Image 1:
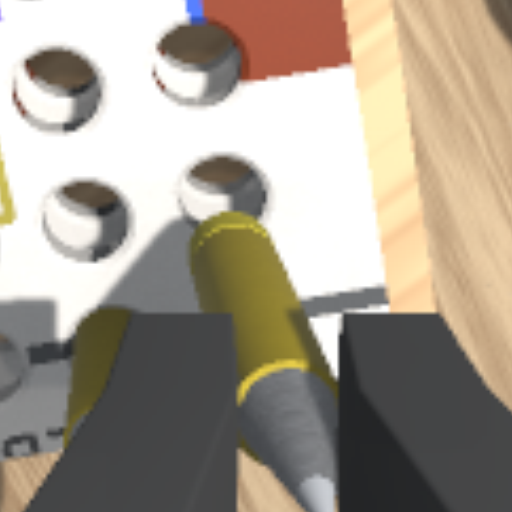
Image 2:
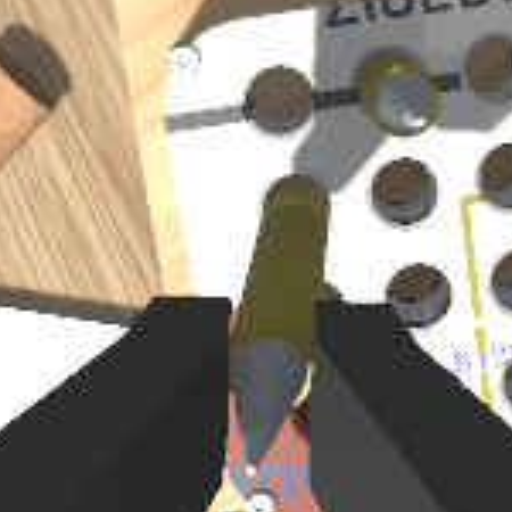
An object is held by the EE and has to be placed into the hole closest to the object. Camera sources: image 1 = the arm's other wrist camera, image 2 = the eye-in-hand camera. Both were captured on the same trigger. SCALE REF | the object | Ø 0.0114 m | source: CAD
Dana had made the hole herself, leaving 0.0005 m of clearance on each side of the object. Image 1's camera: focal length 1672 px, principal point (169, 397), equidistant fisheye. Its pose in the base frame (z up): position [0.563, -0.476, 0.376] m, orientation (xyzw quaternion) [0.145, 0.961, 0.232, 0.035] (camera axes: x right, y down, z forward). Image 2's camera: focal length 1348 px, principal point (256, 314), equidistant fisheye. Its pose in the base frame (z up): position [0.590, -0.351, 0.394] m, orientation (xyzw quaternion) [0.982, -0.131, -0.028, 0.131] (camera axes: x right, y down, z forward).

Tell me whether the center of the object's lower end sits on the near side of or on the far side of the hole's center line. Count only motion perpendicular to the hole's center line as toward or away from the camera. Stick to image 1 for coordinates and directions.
far side
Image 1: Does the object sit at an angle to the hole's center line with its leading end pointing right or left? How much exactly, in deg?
left, 4 degrees
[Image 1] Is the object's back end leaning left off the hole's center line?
no
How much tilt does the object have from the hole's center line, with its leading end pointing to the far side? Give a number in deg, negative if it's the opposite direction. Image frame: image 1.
7
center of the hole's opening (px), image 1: (222, 200)
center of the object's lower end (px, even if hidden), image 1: (229, 251)
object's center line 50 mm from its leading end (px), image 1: (275, 378)
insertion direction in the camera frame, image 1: [0.00, -0.46, 0.89]
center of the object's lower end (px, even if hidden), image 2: (295, 221)
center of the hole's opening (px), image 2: (297, 208)
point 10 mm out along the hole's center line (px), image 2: (297, 219)
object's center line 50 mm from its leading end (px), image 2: (274, 339)
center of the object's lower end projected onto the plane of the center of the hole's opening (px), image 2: (294, 203)
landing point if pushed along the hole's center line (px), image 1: (225, 206)
